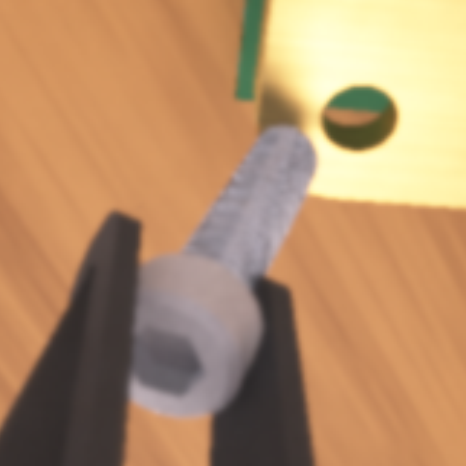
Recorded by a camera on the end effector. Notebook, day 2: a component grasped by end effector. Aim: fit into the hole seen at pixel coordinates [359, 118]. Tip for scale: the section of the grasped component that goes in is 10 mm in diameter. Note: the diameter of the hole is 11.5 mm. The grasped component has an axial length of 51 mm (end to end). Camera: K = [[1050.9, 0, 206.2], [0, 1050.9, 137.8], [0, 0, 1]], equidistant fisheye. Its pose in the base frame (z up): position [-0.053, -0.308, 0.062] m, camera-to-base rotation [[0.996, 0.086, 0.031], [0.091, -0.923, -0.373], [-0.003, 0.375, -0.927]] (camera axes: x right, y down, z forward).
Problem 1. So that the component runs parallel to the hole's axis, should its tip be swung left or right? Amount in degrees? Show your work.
Tip at (287, 157)
50 mm back along its center line: (165, 358)
If it were straight, that would be at (308, 421)
The difference has a component of 129.2 px left
At about 9.91 px/mm, that's 129.2 / 9.91 = 13.0 mm
Its tail end leans asin(13.0 / 50) = 15° that way, so its tip points right
=> 15° left
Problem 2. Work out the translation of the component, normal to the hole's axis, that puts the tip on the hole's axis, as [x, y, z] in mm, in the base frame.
[9.9, 4.8, 0.8]
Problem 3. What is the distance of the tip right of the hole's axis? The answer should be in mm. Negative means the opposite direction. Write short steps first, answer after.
Tip at (287, 157), hole at (359, 118)
Gap along the axis ≈ 4.0 mm
Pushed straight in, it lands at (285, 142)
Its miss has a component of 76.5 px left
Scale that way ≈ 7.03 px/mm
Offset = 76.5 / 7.03 = 10.9 mm
=> -10.9
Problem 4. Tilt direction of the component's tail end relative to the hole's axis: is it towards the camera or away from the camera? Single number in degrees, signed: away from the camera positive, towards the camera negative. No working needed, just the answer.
-11
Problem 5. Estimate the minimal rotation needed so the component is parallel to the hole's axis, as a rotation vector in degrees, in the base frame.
[6, 17, 3]
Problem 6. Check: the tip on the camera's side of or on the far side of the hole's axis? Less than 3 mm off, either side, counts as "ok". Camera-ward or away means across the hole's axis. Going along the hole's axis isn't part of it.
ok
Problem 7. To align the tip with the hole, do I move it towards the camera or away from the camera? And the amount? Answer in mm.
2.0 mm towards
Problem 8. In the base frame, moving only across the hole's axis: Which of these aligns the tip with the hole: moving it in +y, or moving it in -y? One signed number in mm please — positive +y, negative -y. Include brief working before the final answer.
Move right ≈ 10.9 mm, along [0.96, 0.27, 0.04]
Move away from the camera ≈ -2.0 mm, along [0.27, -0.95, -0.16]
y: 10.9 × 0.27 + -2.0 × -0.95 = 4.8 mm
=> 4.8
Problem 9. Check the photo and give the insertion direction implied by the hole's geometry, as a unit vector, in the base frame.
[0.00, 0.16, -0.99]
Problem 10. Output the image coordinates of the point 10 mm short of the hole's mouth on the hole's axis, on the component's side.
(367, 156)
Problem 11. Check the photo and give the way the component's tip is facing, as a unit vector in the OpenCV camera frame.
[0.31, -0.39, 0.87]
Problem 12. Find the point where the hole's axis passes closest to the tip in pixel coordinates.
(362, 133)
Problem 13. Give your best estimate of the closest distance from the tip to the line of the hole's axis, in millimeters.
11.1
